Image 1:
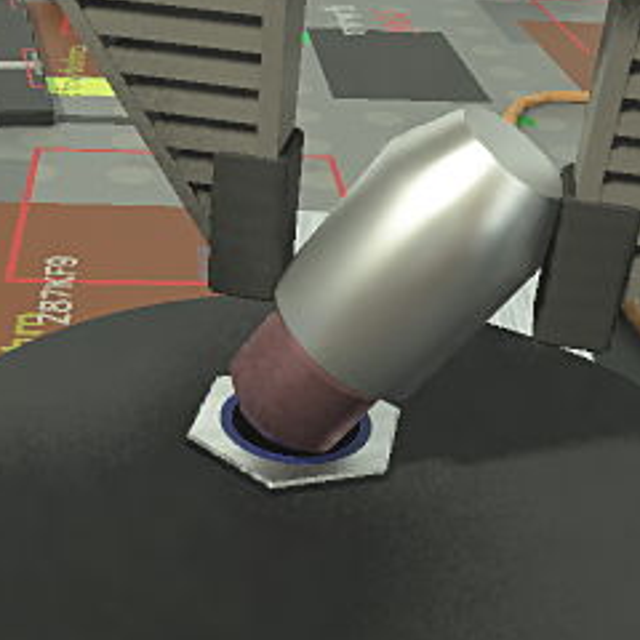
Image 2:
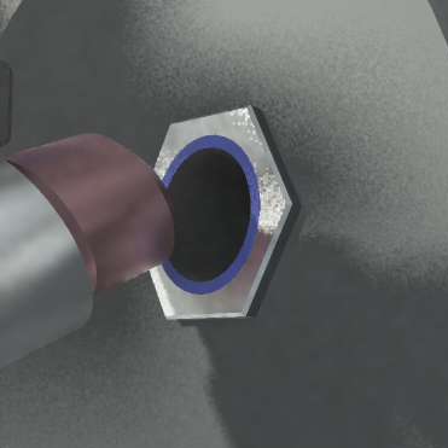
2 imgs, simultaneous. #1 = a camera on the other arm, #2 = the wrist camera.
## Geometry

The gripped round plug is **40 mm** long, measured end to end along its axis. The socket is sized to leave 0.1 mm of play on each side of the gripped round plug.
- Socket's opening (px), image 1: (295, 420)
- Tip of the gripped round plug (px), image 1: (274, 411)
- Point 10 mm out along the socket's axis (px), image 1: (302, 347)
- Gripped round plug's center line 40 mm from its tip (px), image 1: (513, 152)
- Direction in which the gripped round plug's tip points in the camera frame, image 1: [-0.55, 0.62, 0.55]
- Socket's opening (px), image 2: (204, 214)
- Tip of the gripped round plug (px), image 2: (137, 195)
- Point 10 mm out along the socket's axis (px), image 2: (115, 194)
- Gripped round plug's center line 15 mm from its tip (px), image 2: (4, 246)
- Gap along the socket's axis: 4 mm
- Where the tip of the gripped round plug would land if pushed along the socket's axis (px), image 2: (174, 204)
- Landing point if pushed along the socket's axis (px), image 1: (272, 442)

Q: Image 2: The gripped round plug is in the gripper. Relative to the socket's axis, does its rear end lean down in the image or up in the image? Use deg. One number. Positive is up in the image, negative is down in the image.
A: -31

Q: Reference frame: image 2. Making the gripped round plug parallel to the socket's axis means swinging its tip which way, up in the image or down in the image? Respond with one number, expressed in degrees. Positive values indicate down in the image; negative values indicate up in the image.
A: 31

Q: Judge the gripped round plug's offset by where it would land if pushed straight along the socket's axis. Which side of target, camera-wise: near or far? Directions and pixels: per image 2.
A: Far.

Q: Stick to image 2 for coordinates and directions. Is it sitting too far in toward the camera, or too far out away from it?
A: Too far out away from it
